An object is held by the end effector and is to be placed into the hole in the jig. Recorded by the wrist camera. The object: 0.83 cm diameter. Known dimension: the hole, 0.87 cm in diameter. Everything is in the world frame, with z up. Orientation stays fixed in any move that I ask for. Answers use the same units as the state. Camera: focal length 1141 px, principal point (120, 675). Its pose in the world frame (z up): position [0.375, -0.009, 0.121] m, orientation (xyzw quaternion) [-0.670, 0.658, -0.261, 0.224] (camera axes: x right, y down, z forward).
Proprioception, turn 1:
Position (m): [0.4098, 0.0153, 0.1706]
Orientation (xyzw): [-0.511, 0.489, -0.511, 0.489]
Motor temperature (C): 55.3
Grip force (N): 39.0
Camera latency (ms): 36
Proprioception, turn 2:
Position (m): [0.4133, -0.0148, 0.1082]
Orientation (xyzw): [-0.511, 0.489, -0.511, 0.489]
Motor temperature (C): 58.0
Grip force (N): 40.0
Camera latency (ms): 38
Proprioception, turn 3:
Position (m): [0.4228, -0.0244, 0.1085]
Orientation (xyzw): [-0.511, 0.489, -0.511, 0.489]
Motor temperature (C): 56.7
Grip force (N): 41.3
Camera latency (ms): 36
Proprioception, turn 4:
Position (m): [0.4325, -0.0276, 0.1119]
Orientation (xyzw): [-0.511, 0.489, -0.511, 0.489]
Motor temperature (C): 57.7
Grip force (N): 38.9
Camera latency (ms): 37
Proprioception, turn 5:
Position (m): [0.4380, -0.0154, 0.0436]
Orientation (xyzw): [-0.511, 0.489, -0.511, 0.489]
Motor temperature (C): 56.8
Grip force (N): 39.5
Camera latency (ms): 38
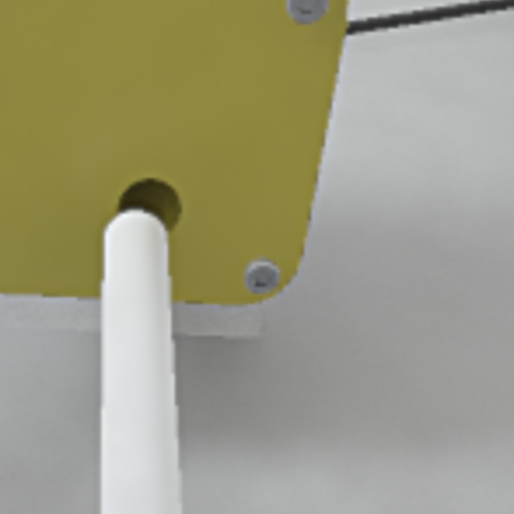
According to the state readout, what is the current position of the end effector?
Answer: [0.4380, -0.0154, 0.0436]
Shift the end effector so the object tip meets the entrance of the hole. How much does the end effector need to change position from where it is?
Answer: [0.0062, -0.0018, 0.0011]
